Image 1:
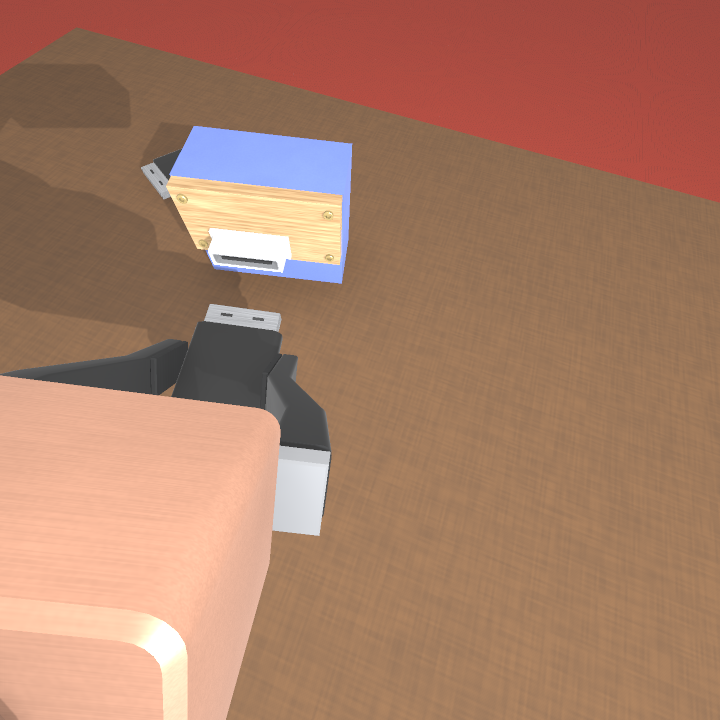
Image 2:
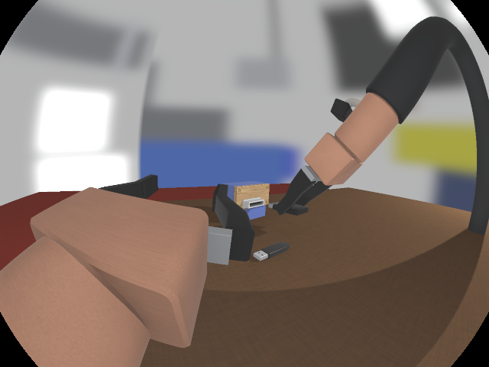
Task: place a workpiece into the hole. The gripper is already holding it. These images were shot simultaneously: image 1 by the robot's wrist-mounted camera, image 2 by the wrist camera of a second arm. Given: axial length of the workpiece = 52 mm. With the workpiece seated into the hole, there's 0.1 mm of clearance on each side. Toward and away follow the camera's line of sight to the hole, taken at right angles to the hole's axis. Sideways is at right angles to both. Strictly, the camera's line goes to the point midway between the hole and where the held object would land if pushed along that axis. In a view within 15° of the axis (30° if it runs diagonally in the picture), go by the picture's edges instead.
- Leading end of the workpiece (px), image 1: [246, 311]
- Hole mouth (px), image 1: [246, 262]
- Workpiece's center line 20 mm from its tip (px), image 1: [235, 350]
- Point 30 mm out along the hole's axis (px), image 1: [230, 310]
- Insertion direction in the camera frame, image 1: [0.10, -0.89, 0.44]
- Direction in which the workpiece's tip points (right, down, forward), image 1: [0.10, -0.89, 0.44]
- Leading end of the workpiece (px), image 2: [274, 204]
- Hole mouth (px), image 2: [256, 203]
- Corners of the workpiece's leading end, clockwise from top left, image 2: [268, 203], [281, 201], [280, 204], [268, 207]
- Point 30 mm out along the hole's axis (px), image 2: [270, 207]
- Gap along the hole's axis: 32 mm
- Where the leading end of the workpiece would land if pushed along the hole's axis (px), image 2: [260, 200]
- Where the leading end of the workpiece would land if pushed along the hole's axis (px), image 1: [261, 258]
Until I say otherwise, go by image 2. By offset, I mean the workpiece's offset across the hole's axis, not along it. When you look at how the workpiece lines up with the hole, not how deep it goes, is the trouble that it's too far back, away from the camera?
Yes
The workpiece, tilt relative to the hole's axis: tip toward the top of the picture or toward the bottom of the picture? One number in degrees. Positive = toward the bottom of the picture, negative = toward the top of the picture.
0.0
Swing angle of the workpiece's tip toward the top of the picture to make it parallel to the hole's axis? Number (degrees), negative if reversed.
0.0
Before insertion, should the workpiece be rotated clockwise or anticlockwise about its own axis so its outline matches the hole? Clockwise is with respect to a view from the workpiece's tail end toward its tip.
Anticlockwise
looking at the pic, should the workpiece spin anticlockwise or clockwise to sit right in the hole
anticlockwise
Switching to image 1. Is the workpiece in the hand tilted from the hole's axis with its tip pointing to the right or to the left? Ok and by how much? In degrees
0.0°
